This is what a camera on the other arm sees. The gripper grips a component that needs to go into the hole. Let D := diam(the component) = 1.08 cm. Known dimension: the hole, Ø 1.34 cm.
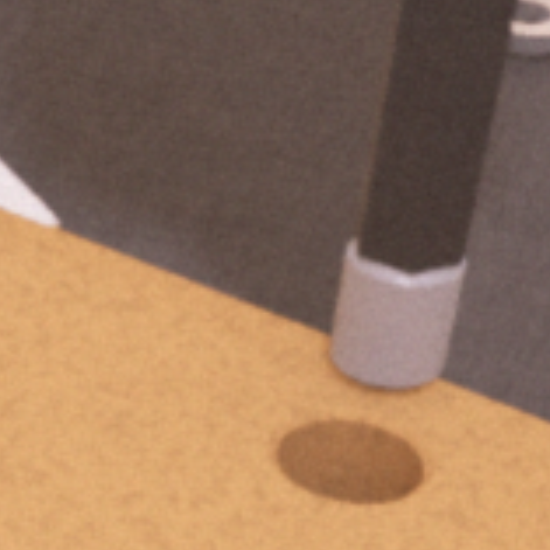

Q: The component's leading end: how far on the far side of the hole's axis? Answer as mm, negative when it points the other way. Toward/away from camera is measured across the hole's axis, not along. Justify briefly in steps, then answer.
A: Lower end at (384, 366), hole at (351, 453)
Gap along the axis ≈ 0.3 mm
Pushed straight in, it lands at (384, 369)
Its miss has a component of 88.9 px away from the camera
Scale that way ≈ 5.99 px/mm
Offset = 88.9 / 5.99 = 14.8 mm
Final answer: +14.8

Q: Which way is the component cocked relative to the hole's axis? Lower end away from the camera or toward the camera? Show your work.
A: If it were straight, the component would be seen about 58° from end-on
It's seen about 60° from end-on
Its top leans 60 - 58 = 2° away from the camera, so its lower end points toward the camera
Final answer: Toward

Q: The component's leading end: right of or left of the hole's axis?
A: Right

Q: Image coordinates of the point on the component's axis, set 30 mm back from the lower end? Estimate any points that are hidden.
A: (443, 59)

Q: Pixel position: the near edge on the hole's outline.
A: (342, 496)

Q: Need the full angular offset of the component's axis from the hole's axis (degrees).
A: 2 degrees
